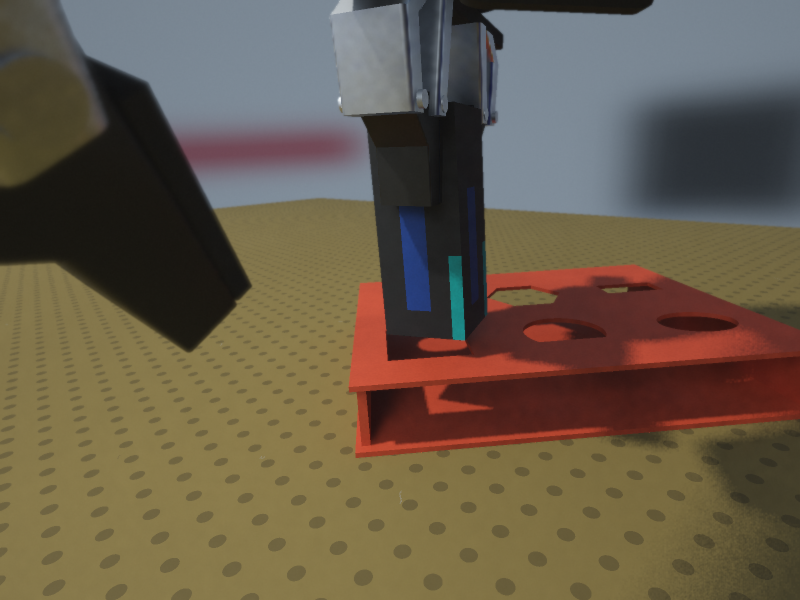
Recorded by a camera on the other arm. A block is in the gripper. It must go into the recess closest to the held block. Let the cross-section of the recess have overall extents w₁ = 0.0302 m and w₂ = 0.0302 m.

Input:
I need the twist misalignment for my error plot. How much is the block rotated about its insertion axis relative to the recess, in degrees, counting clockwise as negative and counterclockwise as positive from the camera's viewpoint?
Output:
-28°
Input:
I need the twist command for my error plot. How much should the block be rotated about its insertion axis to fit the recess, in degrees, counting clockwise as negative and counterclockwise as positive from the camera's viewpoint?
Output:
28°
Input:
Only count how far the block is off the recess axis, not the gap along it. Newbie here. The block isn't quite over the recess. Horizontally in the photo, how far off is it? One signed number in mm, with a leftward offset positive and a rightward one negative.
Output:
-5.0 mm
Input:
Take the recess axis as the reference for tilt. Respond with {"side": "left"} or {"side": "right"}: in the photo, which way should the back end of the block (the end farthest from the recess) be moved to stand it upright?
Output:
{"side": "right"}
